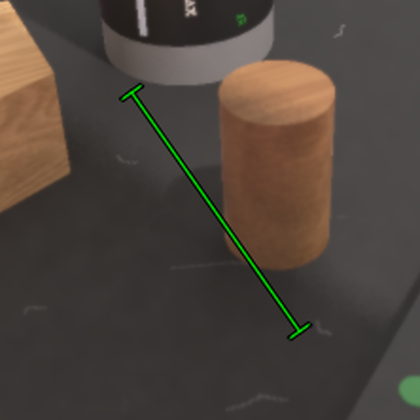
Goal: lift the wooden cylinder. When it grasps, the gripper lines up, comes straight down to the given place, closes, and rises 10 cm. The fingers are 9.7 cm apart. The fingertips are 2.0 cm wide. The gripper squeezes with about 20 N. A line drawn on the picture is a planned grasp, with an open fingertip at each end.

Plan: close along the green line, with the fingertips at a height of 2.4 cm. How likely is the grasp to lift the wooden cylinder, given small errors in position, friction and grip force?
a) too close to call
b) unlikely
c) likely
b
